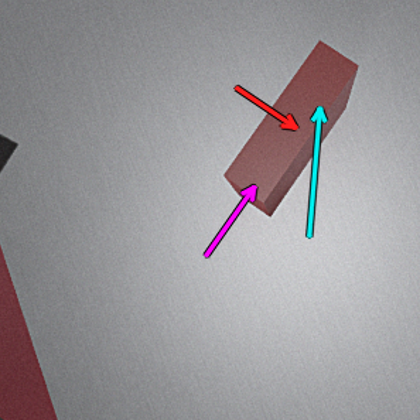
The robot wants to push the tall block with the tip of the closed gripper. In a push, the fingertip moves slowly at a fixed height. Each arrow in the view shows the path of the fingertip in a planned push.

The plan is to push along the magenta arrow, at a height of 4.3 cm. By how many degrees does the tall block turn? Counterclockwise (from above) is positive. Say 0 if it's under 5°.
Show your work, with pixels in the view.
The push goes from (206, 255) to (254, 187).
In the view, it goes mostly up.
The center of mass is at (292, 137).
The push's line passes through the center of mass.
Pushing up, through the center of mass, slides it with almost no turn.
Answer: 0
